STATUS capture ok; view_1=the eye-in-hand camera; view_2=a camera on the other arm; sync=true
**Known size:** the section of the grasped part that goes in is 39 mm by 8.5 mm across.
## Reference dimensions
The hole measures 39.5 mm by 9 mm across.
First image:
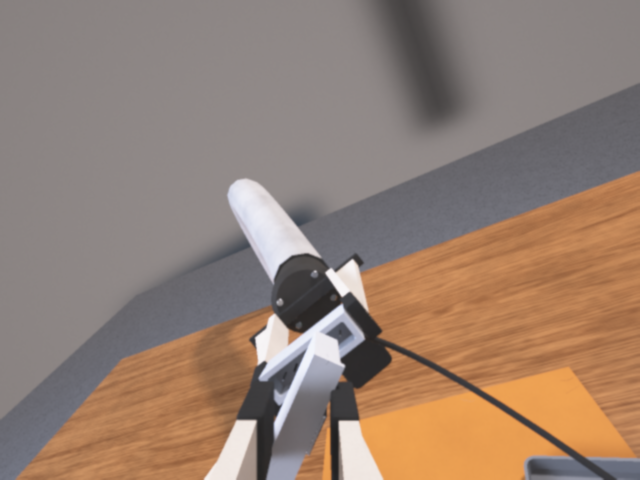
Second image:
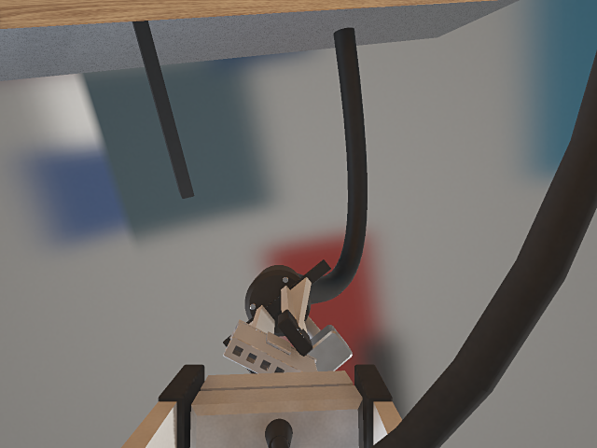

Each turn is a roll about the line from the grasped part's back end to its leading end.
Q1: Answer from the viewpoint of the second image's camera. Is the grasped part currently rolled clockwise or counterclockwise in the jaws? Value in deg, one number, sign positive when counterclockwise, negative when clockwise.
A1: +24
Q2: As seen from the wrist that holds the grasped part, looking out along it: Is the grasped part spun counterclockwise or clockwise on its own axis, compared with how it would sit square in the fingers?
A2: Clockwise
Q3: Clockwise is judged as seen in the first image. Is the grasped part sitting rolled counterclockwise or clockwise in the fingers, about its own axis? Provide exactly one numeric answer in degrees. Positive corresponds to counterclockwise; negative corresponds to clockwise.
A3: -24
